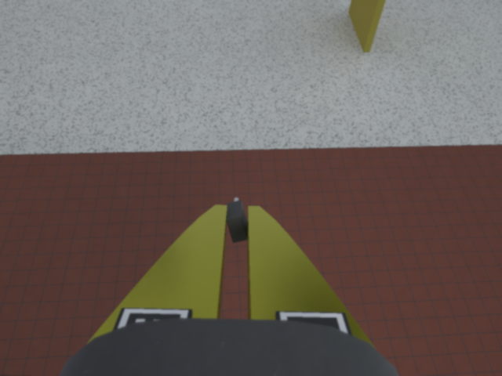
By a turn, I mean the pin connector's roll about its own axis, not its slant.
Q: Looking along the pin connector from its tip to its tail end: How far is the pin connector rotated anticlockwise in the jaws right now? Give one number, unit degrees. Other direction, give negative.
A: -15.6
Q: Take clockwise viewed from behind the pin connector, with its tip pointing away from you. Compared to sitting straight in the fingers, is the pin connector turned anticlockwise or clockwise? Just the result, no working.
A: Anticlockwise
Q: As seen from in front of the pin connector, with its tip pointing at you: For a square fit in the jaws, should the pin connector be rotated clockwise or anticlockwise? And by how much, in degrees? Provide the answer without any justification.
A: Anticlockwise, 15.6°
